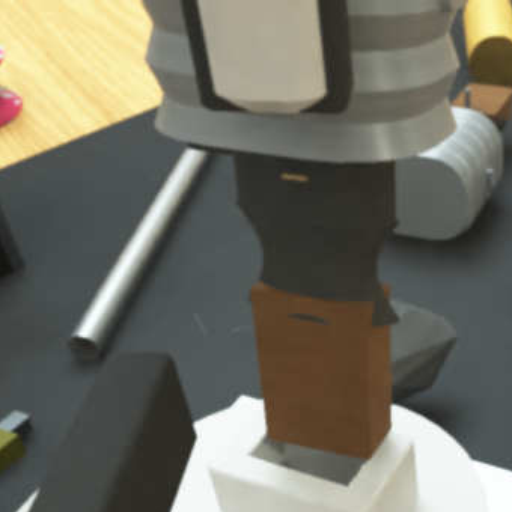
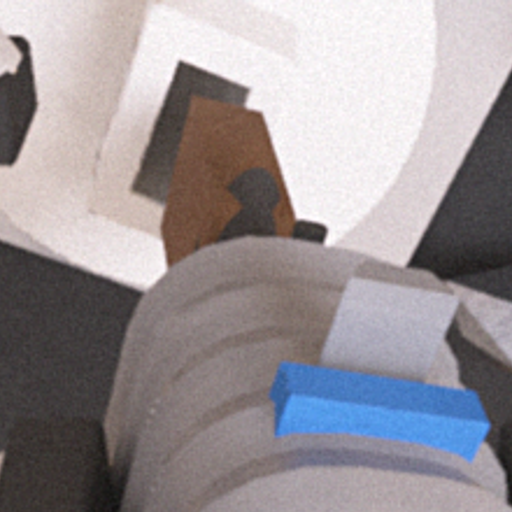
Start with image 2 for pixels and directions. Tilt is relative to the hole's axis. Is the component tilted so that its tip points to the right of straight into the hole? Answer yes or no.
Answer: no

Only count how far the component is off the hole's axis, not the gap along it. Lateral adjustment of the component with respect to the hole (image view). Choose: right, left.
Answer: Left

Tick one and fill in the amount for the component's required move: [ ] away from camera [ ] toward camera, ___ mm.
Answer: Toward camera, 2 mm

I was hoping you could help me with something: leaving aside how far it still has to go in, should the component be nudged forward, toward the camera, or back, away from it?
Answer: forward

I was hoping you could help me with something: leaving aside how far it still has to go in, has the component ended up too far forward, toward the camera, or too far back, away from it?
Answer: back

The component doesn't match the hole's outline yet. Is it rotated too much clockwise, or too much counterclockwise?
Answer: It's rotated too much counterclockwise.

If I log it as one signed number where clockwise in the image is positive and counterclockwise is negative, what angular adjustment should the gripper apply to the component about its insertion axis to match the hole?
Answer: 6°

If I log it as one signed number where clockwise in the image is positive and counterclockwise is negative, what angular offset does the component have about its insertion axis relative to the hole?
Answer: -6°

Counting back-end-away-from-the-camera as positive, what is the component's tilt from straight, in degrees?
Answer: 2 degrees

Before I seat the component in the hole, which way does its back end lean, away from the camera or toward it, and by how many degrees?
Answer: Away from the camera, by 2 degrees.
